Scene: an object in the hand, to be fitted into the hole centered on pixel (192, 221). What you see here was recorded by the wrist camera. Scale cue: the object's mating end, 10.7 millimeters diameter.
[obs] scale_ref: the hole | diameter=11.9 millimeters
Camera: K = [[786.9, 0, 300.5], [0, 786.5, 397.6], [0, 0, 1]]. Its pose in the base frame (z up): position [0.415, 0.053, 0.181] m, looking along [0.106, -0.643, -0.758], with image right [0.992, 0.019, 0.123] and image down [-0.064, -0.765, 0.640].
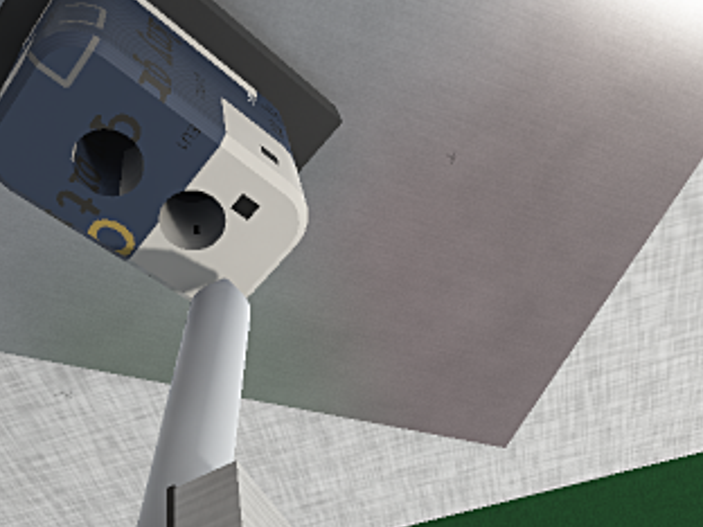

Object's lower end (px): [224, 284]
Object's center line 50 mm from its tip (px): [193, 462]
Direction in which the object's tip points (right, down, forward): [0.01, -0.60, 0.80]
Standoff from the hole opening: 2.8 mm
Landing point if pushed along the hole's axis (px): [224, 276]
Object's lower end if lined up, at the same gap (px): [192, 228]

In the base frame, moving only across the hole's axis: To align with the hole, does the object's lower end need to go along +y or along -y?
+y

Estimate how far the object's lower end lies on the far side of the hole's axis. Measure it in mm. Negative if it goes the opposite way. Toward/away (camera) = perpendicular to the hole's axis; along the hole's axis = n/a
11.8

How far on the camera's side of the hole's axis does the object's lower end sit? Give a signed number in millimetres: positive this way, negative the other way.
-11.8

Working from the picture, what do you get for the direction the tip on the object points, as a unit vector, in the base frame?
[0.13, -0.06, -0.99]

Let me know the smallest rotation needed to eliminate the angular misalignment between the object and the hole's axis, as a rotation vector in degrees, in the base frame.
[4, 8, 0]

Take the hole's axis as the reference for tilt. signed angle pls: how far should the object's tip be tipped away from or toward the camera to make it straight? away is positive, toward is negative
-4°

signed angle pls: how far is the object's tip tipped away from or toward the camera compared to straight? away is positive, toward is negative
+4°

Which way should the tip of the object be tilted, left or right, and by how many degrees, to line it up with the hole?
Left, 8 degrees
